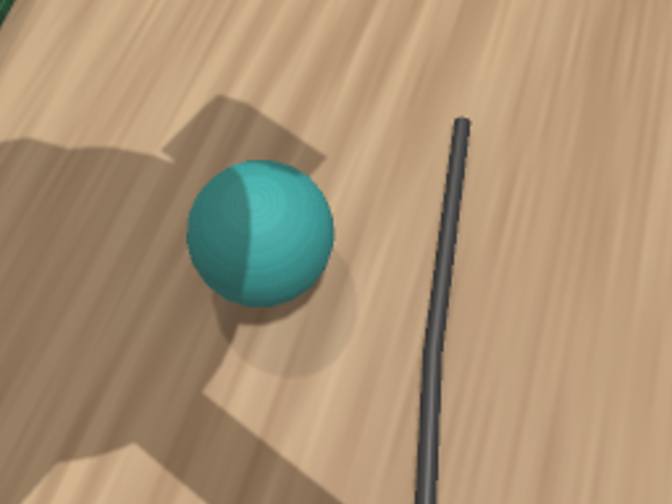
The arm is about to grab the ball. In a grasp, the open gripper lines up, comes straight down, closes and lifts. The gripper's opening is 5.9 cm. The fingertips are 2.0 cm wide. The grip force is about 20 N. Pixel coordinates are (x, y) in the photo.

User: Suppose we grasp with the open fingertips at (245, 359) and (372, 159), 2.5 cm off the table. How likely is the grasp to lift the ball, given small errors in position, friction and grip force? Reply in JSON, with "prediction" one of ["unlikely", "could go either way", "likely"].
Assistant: {"prediction": "could go either way"}
